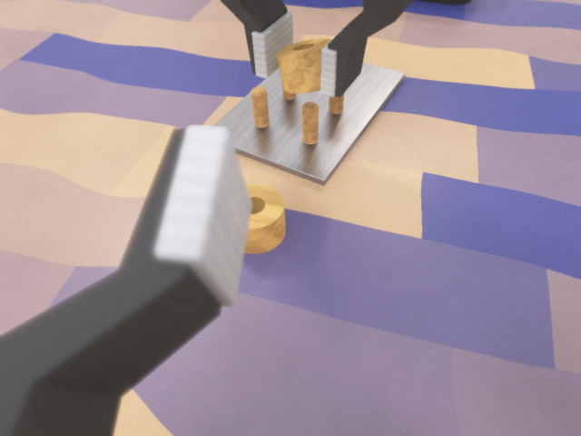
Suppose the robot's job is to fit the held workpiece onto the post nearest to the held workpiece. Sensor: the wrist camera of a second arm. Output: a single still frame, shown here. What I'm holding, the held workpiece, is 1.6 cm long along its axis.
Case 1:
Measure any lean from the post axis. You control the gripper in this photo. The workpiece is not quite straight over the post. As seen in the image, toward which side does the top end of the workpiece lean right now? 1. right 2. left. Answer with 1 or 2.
2
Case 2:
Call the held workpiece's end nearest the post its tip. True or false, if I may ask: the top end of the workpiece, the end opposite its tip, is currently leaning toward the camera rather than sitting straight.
False
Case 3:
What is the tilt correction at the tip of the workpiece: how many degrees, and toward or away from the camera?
15° away from the camera
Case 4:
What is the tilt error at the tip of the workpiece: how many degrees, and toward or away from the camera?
15° toward the camera
